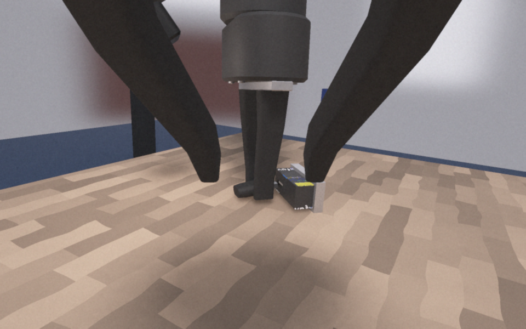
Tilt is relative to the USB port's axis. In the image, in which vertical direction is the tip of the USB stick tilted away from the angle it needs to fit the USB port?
Up
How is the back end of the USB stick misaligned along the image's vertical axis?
Tilted down
